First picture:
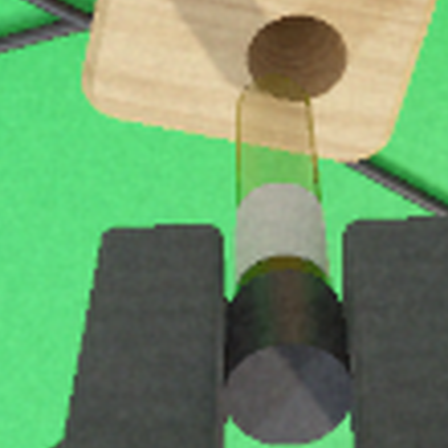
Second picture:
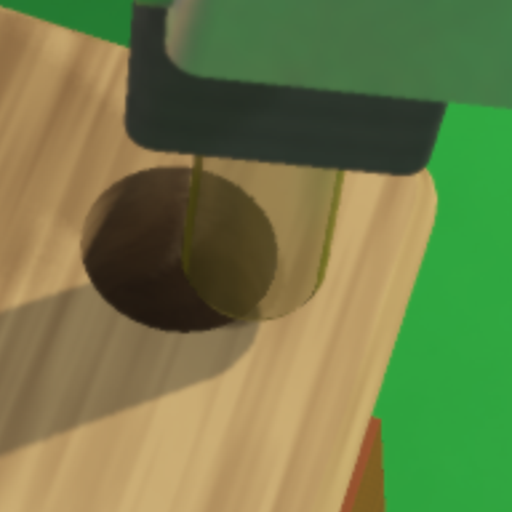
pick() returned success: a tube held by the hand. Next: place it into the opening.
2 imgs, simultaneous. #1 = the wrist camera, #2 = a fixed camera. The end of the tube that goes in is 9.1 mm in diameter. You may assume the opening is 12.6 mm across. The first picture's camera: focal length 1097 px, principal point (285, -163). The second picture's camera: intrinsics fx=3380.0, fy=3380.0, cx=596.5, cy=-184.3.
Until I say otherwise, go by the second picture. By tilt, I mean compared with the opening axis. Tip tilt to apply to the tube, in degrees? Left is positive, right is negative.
+3°
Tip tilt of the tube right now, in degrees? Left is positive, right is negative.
-3°
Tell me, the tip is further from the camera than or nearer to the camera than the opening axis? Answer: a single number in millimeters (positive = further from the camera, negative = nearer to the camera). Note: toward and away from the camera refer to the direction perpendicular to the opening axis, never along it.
-2
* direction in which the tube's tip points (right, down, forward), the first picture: [-0.04, -0.32, 0.95]
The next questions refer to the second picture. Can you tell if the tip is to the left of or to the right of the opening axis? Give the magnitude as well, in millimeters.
right, 5 mm
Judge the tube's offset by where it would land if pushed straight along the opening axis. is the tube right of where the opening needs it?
yes
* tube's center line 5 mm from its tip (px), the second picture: (260, 219)
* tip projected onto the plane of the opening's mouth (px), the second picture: (245, 294)
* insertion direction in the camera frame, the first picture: [-0.02, -0.37, 0.93]
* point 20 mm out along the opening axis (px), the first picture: (303, 162)
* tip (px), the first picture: (273, 104)
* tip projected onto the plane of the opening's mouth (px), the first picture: (273, 88)
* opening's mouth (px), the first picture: (297, 58)
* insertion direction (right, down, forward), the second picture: [-0.22, 0.65, 0.73]
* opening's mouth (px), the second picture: (179, 247)
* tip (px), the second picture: (253, 265)
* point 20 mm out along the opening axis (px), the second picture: (223, 61)
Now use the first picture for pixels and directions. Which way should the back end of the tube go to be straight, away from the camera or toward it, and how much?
Away from the camera, 3 degrees.
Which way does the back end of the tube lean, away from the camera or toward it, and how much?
Toward the camera, 3 degrees.
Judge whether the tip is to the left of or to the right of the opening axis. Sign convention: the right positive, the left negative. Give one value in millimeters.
-3
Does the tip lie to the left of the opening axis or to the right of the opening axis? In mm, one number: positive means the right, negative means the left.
-3
